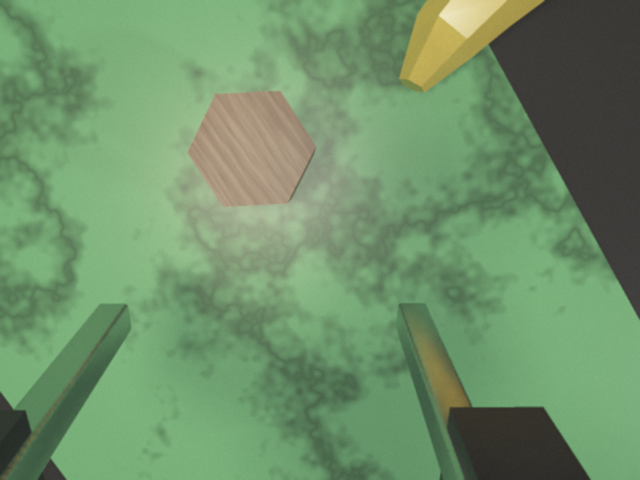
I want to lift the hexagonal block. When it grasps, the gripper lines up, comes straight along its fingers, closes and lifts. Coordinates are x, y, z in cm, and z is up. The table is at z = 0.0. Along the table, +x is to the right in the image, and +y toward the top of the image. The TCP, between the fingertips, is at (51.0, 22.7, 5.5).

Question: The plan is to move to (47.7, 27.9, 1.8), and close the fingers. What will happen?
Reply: A finger hits the hexagonal block on the way in.

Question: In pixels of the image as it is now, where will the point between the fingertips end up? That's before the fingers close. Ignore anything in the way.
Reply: (183, 151)

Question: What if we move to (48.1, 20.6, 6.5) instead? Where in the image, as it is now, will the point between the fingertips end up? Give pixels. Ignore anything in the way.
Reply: (165, 394)

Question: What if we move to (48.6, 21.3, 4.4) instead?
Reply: (196, 345)

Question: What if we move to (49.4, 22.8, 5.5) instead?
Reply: (214, 311)

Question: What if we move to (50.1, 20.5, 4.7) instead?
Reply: (241, 370)

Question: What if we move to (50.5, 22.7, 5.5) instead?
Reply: (247, 315)

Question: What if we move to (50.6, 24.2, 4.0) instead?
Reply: (256, 258)

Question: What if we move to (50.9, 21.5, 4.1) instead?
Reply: (268, 336)
